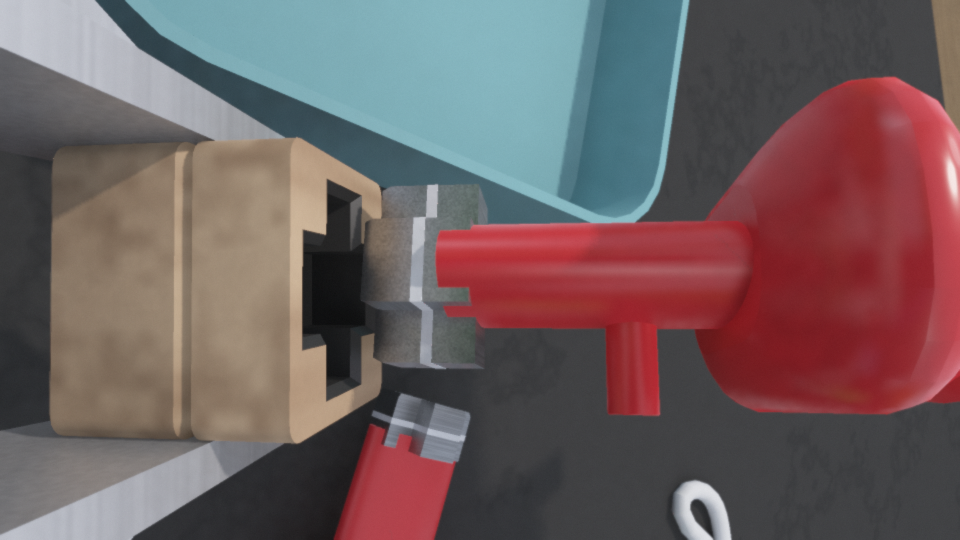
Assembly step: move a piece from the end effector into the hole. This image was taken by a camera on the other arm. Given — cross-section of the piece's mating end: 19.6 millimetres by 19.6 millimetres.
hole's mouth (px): (345, 289)
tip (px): (388, 279)
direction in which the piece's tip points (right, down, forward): [-0.99, 0.00, 0.13]
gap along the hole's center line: 3.0 mm
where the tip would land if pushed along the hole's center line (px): (363, 279)

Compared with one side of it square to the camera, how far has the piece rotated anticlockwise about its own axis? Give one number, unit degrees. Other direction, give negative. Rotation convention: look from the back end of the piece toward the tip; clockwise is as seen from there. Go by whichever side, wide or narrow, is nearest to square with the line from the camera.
-12

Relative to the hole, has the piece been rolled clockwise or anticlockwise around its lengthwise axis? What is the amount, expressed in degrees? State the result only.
11° clockwise

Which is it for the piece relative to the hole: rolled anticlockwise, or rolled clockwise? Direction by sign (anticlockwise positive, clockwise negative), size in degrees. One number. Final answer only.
-11

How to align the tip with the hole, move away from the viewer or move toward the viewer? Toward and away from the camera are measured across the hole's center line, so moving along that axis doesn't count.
toward

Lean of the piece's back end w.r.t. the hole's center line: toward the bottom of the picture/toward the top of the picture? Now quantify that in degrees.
0°
